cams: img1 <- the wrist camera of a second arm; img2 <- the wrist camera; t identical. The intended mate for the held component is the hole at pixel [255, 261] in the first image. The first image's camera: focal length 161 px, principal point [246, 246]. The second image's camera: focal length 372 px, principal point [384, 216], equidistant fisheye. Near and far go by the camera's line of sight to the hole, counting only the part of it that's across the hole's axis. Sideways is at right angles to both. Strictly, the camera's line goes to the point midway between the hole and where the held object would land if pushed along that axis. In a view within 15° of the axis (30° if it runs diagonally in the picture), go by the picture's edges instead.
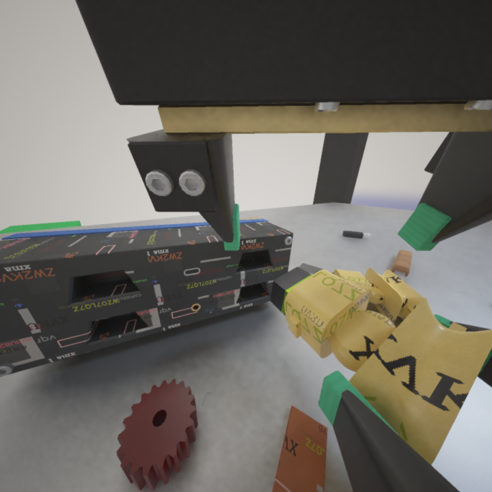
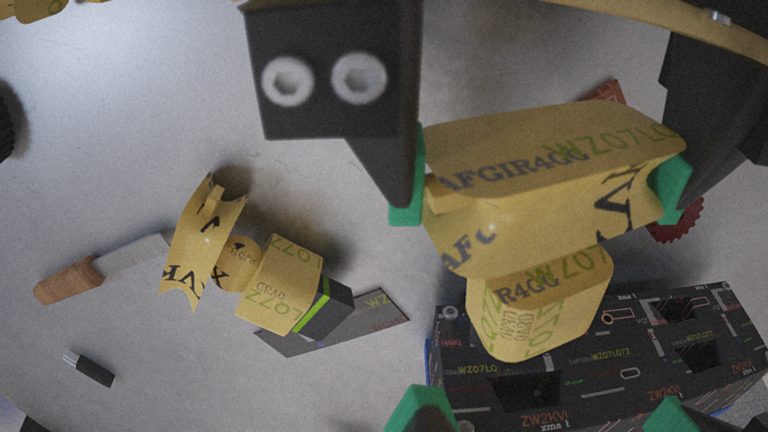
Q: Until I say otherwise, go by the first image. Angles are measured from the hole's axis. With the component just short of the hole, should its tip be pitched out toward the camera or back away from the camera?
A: Back away from the camera
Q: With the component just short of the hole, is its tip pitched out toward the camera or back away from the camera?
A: Out toward the camera
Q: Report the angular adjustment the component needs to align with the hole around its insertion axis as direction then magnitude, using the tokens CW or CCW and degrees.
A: CW 14.4
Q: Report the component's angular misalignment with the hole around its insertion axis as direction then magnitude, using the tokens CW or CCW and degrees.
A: CCW 14.4
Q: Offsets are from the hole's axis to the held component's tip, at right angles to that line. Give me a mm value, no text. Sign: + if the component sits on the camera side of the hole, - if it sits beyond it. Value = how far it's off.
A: -10.9
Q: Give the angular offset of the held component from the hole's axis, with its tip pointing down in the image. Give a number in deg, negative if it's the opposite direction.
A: 4.5
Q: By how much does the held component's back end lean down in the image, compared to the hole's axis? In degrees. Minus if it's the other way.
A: -4.5
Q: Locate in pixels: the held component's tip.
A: [286, 281]
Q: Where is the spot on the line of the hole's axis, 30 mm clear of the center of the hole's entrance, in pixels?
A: [277, 282]
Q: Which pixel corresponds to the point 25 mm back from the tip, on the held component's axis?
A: [318, 304]
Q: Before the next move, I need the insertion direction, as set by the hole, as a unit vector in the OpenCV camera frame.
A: [-0.39, -0.35, 0.85]
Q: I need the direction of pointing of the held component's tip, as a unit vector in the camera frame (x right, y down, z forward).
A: [-0.49, -0.33, 0.81]
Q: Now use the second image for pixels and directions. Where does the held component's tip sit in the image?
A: [519, 344]
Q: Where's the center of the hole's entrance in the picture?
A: [530, 389]
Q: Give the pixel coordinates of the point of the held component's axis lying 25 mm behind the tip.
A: [533, 295]
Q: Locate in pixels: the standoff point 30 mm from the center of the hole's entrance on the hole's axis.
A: [557, 345]
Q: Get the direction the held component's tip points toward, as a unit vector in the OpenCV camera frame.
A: [0.12, 0.79, 0.60]
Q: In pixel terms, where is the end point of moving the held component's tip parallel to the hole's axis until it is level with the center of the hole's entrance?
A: [501, 380]
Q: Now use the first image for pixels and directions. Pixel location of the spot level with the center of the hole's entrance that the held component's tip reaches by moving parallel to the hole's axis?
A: [267, 264]
